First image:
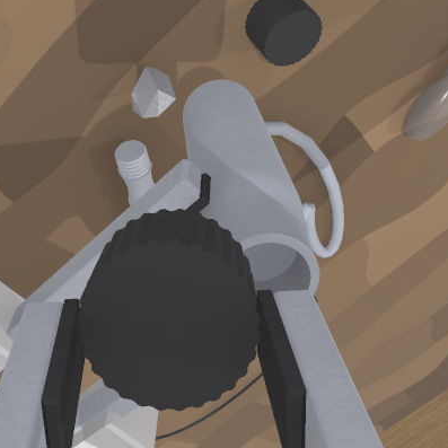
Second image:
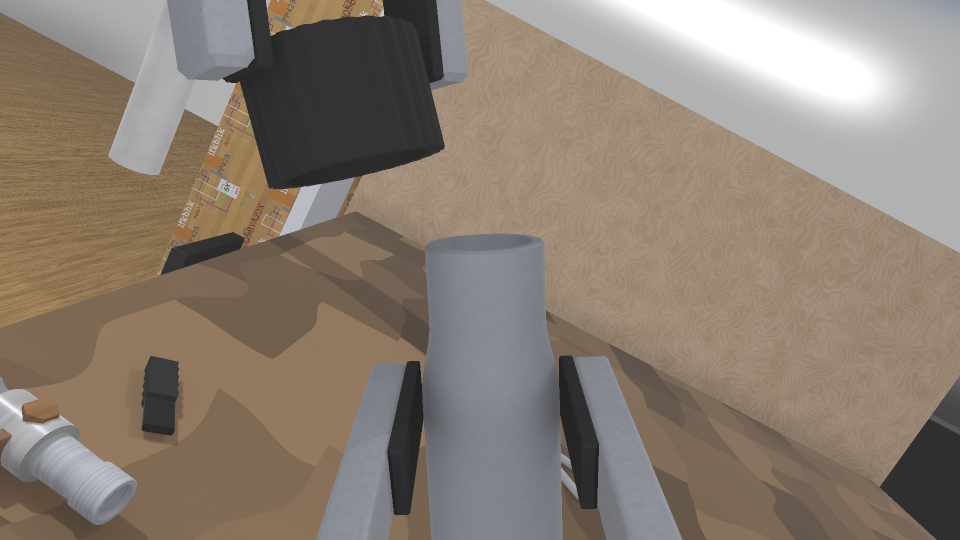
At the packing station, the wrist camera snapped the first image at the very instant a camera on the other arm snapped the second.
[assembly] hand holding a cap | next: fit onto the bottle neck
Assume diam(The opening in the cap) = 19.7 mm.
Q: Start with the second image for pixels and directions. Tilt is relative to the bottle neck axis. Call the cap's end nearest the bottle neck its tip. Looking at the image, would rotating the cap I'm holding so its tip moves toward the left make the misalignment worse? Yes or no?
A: No
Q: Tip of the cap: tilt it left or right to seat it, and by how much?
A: Left by 11°
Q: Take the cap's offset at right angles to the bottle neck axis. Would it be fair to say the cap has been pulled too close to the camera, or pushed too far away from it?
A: pulled
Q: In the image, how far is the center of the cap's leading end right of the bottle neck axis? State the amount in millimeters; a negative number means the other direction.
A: -17
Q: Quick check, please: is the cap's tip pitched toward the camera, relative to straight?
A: Yes
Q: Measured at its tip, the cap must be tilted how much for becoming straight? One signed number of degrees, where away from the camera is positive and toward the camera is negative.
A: +6°
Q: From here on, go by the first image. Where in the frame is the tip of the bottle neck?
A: (267, 280)
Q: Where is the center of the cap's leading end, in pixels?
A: (173, 284)
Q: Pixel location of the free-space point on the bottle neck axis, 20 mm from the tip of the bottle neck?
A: (289, 353)
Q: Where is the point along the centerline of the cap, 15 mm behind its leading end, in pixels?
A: (167, 325)
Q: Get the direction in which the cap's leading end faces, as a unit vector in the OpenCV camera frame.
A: [0.10, -0.22, 0.97]
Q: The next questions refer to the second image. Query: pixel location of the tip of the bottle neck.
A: (484, 241)
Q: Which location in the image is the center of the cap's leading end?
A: (358, 168)
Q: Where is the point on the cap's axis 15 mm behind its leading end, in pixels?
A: (330, 57)
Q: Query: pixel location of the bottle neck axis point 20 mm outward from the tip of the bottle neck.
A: (478, 102)
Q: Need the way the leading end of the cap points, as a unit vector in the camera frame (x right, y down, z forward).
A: [0.24, 0.97, 0.09]
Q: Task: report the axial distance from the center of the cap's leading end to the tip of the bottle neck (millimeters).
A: 12 mm
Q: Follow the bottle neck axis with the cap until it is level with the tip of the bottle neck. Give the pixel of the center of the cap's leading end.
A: (365, 253)
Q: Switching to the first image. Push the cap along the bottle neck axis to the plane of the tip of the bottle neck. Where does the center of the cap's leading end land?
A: (171, 247)
